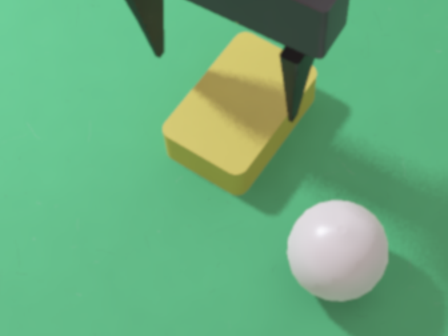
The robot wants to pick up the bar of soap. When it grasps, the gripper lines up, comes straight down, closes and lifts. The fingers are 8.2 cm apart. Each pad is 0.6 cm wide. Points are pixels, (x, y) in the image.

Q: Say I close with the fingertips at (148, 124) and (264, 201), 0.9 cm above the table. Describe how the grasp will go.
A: It's held firmly, and lifts cleanly.
